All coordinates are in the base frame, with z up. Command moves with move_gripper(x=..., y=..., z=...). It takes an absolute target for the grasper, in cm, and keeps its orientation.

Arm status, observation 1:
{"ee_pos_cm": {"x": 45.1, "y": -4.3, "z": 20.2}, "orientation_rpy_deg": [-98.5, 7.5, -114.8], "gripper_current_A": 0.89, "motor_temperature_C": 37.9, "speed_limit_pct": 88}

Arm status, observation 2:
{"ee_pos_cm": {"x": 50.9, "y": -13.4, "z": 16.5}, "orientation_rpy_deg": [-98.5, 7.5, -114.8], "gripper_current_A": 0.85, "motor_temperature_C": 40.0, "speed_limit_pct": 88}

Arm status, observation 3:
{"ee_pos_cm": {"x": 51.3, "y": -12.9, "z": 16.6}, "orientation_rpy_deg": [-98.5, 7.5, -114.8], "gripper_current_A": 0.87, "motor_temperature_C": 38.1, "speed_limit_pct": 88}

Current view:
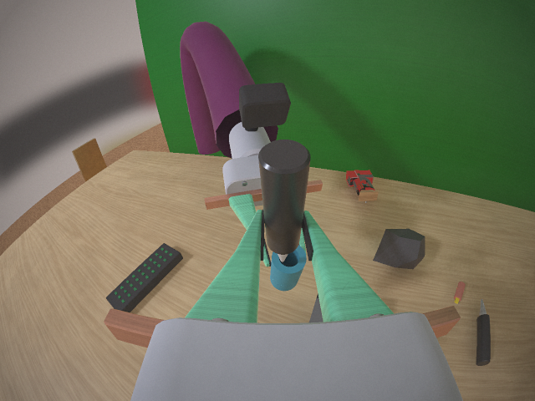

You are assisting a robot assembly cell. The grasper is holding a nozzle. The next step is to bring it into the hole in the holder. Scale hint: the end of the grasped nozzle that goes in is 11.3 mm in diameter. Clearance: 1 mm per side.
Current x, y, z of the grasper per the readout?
{"x": 51.3, "y": -12.9, "z": 16.6}
